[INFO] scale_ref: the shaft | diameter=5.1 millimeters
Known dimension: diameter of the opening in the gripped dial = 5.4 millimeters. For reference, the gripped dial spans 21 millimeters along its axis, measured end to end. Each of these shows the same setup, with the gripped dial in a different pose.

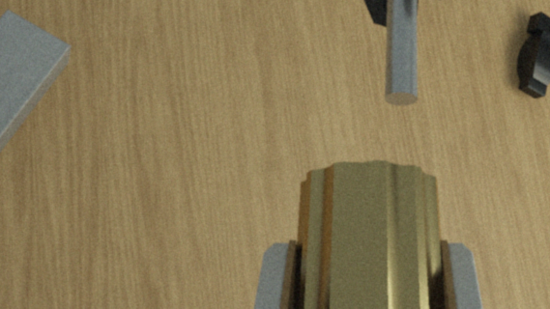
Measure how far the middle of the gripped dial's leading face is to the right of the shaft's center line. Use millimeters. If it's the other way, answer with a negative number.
-4
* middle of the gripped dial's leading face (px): (369, 184)
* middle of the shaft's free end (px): (401, 99)

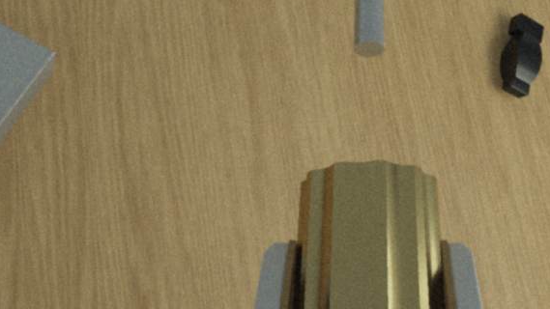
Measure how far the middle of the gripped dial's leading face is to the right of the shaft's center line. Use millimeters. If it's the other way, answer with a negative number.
0
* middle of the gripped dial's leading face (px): (369, 184)
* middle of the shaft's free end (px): (369, 49)

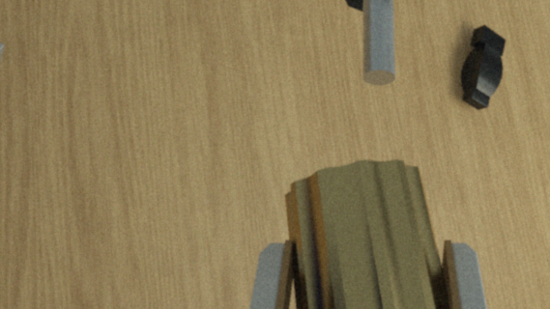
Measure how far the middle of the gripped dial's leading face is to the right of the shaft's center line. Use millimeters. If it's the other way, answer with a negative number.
-4
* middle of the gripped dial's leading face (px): (353, 184)
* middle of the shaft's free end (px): (379, 77)

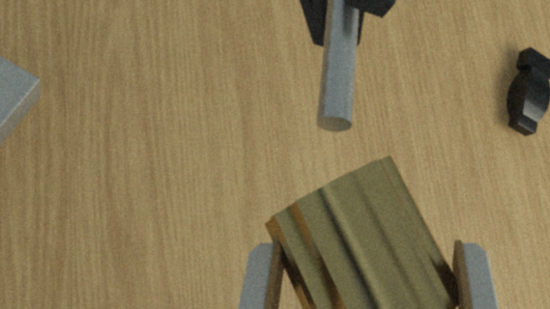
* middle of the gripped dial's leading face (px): (329, 189)
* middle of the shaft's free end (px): (334, 124)

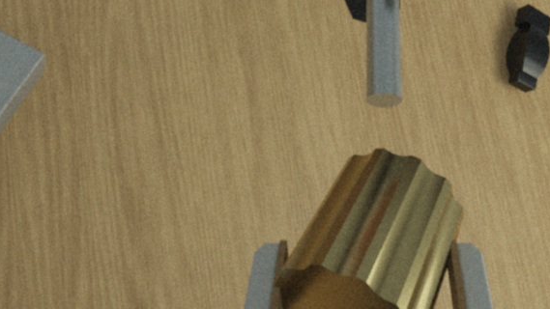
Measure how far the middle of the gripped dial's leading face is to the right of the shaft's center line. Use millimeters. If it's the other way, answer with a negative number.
2
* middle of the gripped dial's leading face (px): (399, 200)
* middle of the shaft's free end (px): (384, 100)

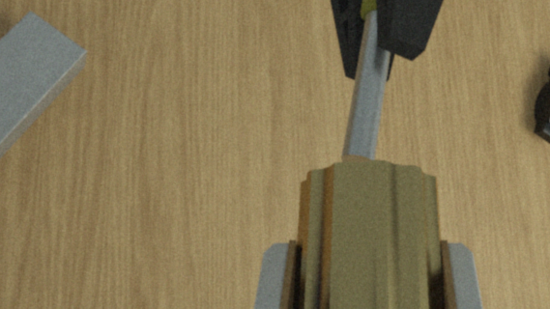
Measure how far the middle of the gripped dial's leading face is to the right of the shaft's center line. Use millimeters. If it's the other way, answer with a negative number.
2
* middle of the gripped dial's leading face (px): (369, 184)
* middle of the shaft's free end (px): (357, 161)
